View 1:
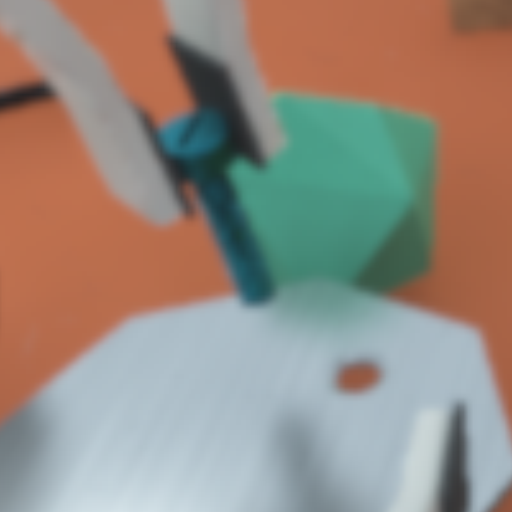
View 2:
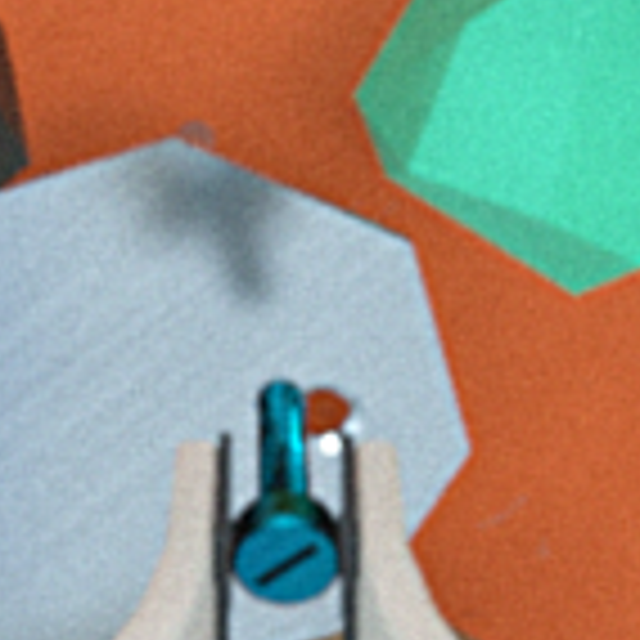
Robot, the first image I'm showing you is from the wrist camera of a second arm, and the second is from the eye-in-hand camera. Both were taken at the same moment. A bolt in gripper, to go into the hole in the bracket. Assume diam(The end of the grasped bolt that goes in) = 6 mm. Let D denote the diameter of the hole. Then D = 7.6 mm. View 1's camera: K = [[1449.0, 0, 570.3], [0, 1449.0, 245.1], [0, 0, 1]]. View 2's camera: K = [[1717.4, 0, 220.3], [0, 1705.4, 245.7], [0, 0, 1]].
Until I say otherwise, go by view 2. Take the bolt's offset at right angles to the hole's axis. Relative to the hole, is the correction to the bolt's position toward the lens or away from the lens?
Away from the lens
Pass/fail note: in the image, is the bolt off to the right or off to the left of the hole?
Off to the left
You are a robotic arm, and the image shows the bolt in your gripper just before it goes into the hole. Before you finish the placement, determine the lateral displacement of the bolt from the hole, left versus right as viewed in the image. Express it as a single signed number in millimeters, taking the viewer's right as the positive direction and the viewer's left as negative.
-5 mm
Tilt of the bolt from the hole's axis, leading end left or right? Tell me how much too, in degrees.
6° right
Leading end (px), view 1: (258, 296)
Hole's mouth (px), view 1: (357, 372)
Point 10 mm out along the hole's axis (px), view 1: (345, 323)
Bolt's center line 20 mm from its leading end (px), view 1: (217, 196)
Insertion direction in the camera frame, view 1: [0.08, 0.80, 0.60]
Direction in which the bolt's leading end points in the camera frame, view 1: [0.17, 0.75, 0.64]
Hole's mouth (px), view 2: (323, 418)
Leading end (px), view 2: (280, 398)
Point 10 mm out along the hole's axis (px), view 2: (335, 462)
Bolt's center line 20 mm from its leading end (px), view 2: (284, 496)
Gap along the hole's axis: 13 mm
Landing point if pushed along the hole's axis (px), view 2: (267, 341)
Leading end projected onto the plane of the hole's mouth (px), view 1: (276, 361)
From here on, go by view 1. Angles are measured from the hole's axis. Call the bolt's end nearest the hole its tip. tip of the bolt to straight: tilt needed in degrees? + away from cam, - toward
-2°
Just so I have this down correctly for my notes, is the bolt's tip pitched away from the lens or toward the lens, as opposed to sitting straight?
Away
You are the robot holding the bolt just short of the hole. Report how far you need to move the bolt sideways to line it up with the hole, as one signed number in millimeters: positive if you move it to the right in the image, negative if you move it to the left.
+12 mm
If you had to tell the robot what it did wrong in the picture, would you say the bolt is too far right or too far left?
I'd say it's too far left.
